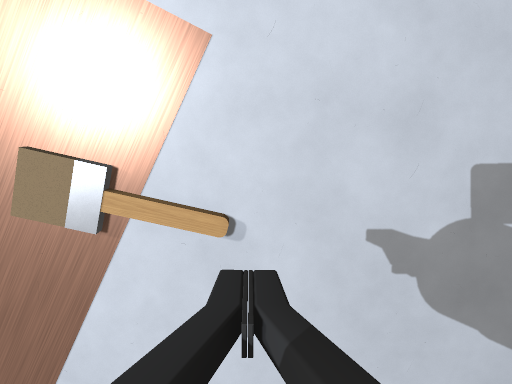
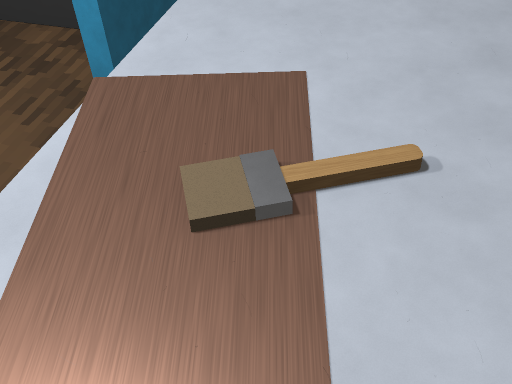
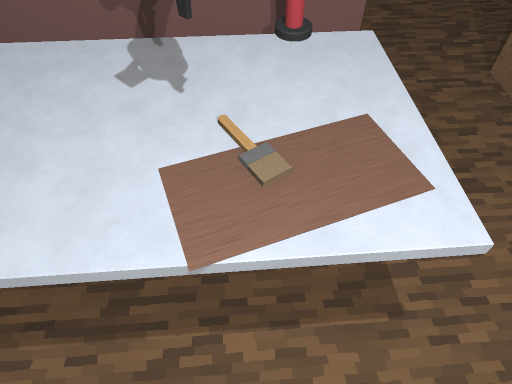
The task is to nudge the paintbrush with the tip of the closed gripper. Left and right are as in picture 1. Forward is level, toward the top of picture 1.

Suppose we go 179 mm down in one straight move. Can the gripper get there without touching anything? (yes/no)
yes
